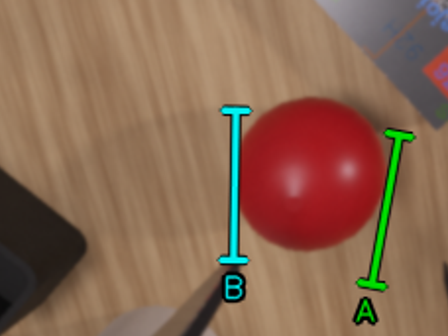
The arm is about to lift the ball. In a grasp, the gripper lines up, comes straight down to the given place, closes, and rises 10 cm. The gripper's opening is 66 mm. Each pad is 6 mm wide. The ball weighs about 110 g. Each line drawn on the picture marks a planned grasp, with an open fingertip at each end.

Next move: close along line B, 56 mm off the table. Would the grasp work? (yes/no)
no
